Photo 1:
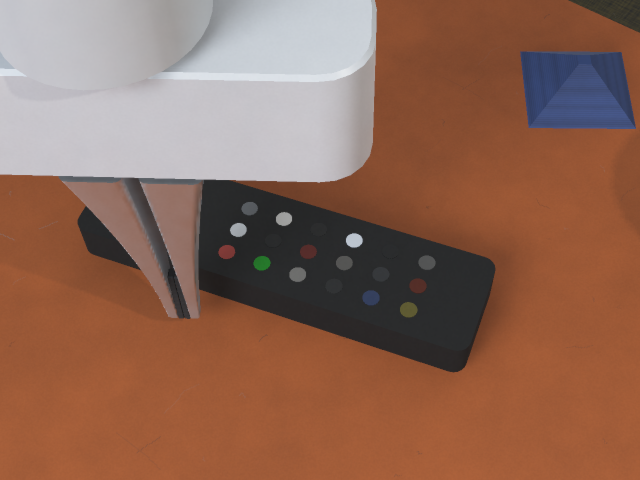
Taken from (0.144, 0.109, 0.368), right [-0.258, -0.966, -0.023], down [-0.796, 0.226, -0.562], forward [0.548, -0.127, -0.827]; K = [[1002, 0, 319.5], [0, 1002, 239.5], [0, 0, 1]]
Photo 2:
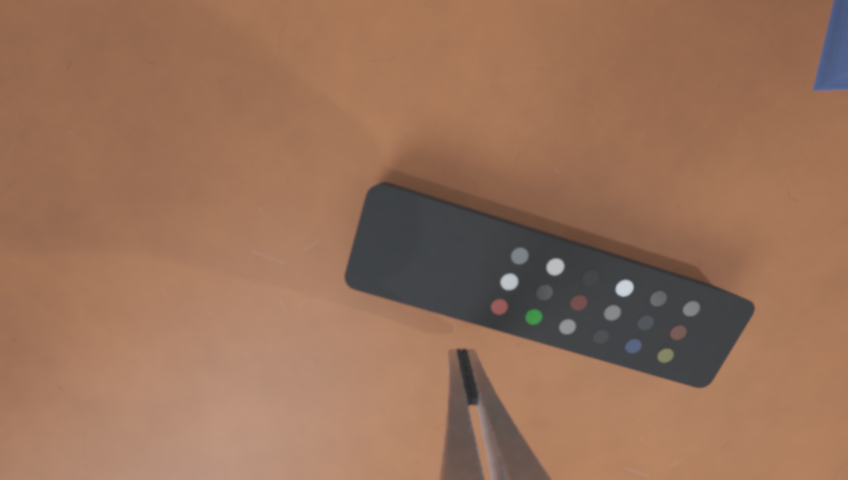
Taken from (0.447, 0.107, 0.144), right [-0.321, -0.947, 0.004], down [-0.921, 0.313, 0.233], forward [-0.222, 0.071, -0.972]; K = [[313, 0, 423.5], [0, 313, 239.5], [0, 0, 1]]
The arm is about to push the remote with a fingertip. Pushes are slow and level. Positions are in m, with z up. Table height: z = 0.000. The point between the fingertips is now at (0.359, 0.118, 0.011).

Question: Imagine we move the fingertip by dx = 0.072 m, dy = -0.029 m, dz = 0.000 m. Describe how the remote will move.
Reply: It slides, and turns clockwise by about 35° (seen from above).

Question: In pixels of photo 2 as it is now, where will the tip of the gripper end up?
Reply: (476, 187)

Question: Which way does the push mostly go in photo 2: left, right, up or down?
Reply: up

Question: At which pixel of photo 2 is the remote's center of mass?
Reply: (544, 286)

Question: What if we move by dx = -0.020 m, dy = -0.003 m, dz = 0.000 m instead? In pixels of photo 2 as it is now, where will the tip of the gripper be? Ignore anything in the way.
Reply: (480, 384)

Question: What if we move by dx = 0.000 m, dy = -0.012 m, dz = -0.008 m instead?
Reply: (483, 335)
